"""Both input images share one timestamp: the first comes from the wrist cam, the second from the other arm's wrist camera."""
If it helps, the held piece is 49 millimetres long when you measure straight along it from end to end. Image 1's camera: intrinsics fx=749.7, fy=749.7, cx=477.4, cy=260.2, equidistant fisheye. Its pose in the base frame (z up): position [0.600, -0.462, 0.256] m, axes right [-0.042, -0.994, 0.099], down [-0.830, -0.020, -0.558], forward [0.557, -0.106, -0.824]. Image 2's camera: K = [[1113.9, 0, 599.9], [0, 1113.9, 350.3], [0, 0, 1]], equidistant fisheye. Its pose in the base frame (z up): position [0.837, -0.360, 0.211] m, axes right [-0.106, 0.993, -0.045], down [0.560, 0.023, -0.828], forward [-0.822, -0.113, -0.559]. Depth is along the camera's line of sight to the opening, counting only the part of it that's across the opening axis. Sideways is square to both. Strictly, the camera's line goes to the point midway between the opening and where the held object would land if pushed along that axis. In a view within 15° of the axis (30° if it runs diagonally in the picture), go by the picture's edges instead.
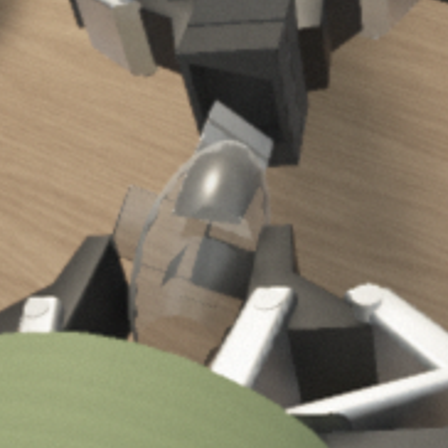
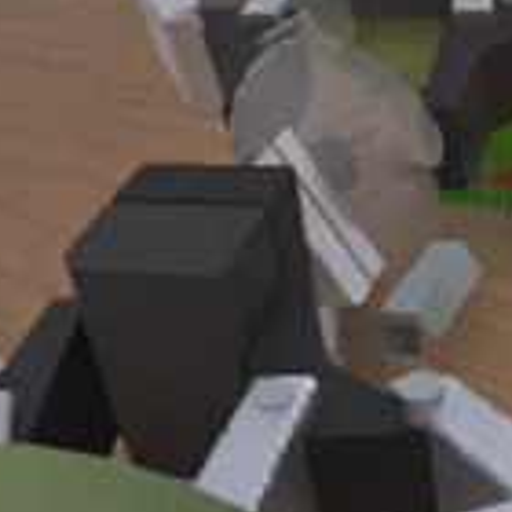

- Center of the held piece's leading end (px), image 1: (230,151)
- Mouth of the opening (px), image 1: (239,114)
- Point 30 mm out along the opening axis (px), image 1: (215,218)
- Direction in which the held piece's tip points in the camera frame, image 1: [0.01, -0.80, 0.60]
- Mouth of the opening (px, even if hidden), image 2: (240,274)
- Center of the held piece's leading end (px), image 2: (271,254)
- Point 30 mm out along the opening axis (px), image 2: (308,170)
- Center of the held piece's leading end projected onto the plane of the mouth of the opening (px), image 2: (249,290)
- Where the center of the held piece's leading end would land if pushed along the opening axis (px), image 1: (237,122)
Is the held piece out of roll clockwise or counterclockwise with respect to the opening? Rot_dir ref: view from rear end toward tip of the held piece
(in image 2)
Clockwise
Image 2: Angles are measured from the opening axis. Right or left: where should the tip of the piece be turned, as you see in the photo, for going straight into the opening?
right
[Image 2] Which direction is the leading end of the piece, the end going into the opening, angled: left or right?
left
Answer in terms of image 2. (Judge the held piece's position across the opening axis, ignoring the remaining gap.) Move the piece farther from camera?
No
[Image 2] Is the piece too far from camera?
Yes
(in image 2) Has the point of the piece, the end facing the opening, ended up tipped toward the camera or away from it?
Away from it
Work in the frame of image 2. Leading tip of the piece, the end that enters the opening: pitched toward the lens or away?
Away
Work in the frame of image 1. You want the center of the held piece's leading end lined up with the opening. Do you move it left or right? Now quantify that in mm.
0.0 mm
